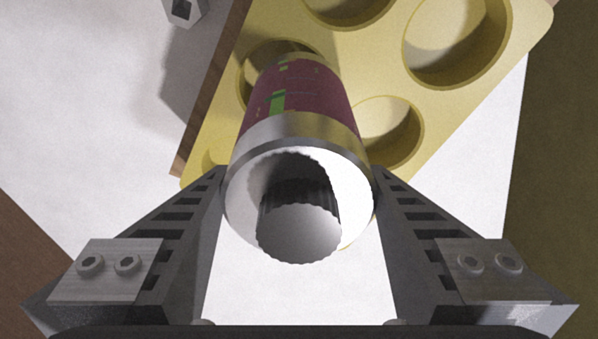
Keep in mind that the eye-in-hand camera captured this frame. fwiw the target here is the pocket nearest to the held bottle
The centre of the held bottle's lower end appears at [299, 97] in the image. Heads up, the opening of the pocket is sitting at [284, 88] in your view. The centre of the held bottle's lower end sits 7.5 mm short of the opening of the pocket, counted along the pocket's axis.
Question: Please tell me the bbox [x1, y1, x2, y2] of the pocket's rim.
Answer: [238, 41, 330, 129]
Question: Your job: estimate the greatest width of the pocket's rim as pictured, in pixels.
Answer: 92
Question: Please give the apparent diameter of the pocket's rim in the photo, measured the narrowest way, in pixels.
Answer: 88
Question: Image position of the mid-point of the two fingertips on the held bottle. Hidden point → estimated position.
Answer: [299, 170]
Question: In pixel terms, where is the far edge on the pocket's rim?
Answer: [283, 129]
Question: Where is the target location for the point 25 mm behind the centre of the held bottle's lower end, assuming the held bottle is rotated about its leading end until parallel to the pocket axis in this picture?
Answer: [299, 116]
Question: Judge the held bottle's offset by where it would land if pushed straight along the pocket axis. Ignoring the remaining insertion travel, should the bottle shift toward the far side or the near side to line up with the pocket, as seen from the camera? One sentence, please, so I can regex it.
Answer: It should shift toward the near side.
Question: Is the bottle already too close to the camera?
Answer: No
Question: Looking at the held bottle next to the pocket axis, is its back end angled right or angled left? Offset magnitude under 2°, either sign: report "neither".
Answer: neither
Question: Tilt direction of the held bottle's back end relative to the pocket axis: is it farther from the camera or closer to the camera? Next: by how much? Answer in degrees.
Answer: 0°
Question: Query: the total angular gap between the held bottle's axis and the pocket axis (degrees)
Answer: 0
